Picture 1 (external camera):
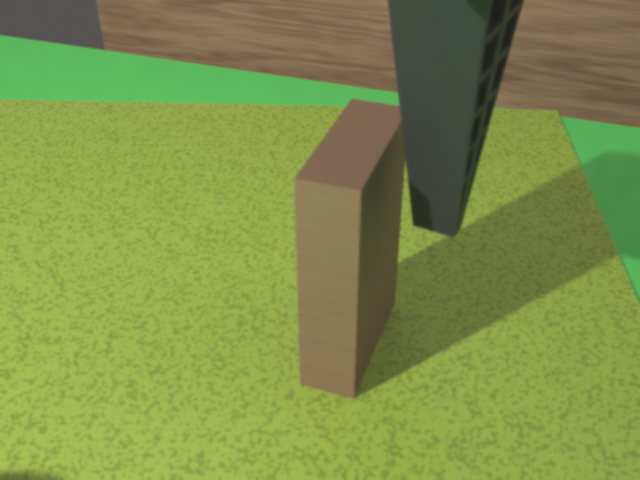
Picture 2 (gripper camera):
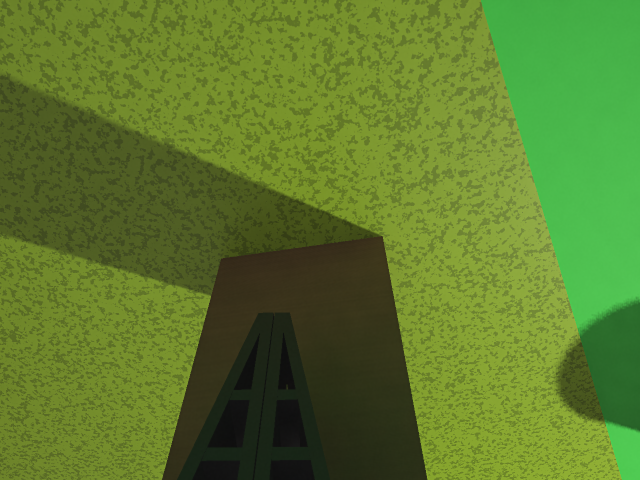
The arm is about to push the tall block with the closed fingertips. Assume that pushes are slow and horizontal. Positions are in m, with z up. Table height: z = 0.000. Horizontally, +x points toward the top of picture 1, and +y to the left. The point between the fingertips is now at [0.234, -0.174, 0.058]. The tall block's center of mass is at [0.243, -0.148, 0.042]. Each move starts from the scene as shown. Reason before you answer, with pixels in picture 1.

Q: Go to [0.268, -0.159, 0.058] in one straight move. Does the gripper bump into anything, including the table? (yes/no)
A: Path of the gripper's tip: [436, 226] to [381, 170]
Height above the table: 0.058 m to 0.058 m
After 0.012 m, a finger hits the tall block at [387, 142].
Answer: yes

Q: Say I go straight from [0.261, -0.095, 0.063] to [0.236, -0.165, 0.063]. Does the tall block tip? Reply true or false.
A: Center of mass: [352, 249]
Path: [196, 169] to [410, 210]
The push is 0.063 m up, and the edge of the base is 0.010 m past the center of mass.
Tipping takes table friction over about 0.2, and most tables have more.
Answer: true

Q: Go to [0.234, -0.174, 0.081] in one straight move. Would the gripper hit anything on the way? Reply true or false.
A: Path of the gripper's tip: [436, 226] to [443, 165]
Height above the table: 0.058 m to 0.081 m
Nothing is in the way.
Answer: false
